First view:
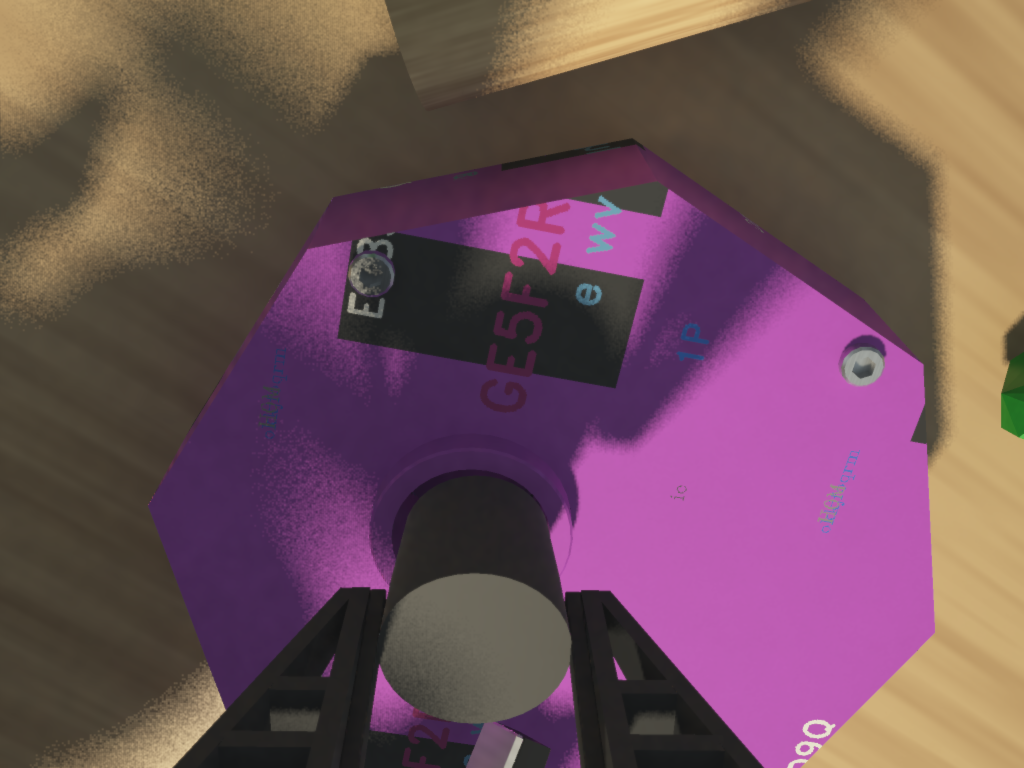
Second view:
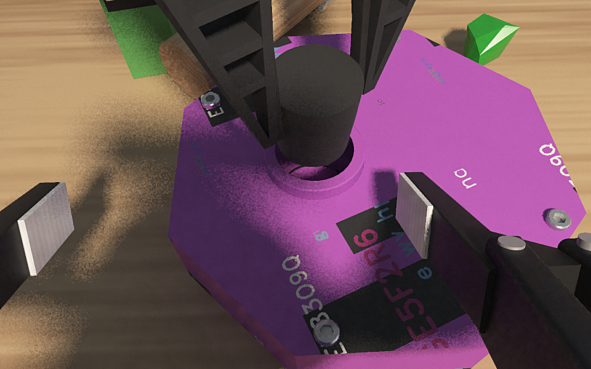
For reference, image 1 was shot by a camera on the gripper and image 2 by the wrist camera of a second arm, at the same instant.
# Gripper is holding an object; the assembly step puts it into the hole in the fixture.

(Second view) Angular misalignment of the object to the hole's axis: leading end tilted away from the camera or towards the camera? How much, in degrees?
Away, 3°
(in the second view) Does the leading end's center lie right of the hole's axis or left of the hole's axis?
Left
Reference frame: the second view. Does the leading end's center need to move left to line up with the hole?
No
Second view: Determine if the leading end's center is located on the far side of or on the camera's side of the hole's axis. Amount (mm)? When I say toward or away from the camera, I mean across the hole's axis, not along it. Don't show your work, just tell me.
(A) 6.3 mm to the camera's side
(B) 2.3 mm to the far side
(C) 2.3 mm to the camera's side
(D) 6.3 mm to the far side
B
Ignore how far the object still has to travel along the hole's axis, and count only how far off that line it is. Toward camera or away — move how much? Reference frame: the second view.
2.3 mm toward the camera.
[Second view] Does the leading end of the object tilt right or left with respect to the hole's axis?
Left
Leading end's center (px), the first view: [476, 536]
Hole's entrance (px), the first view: [471, 539]
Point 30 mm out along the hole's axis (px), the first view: [468, 659]
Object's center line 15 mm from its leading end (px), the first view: [475, 597]
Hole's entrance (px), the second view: [314, 148]
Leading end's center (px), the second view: [312, 137]
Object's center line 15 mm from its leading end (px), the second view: [313, 106]
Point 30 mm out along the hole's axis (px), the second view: [313, 77]
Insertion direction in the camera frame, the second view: [0.03, 0.56, 0.83]
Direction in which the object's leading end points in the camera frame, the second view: [-0.01, 0.52, 0.86]
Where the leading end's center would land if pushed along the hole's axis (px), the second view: [312, 142]
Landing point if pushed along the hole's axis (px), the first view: [476, 527]
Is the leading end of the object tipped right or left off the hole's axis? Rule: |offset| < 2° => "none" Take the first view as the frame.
none
